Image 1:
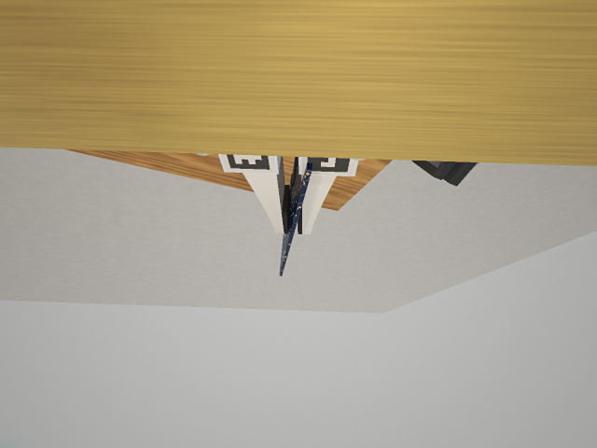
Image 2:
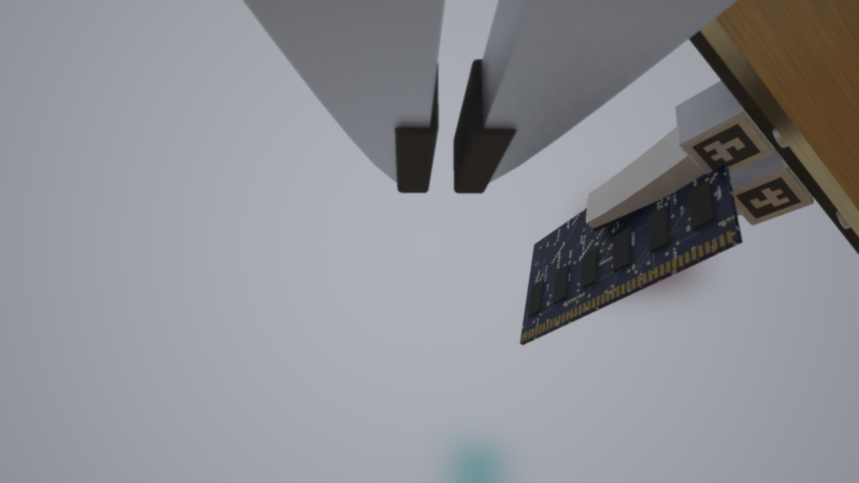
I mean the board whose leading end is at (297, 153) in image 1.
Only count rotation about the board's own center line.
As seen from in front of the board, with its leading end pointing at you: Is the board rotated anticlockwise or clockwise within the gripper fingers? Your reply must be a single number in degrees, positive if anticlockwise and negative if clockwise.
9
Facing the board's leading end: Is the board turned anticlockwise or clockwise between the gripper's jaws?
anticlockwise
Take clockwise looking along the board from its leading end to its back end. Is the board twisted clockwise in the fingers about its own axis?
no
